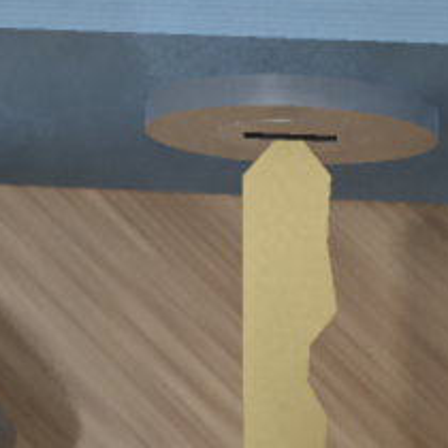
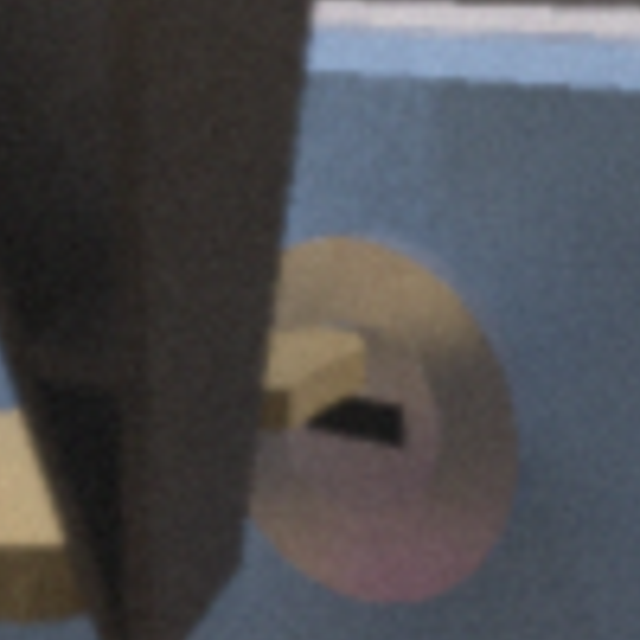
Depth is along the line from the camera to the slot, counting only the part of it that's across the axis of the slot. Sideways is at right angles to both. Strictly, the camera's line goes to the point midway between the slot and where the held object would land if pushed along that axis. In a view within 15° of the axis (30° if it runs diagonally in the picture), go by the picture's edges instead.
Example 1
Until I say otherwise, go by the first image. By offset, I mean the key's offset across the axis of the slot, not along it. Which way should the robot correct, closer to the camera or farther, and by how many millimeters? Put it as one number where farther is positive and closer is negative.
+5.2 mm
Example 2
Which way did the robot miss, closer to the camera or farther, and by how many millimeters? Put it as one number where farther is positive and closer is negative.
-5.2 mm
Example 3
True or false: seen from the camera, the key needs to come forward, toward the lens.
False
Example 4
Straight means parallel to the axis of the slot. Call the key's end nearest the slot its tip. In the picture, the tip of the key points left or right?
left
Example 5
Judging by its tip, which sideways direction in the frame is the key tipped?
Left
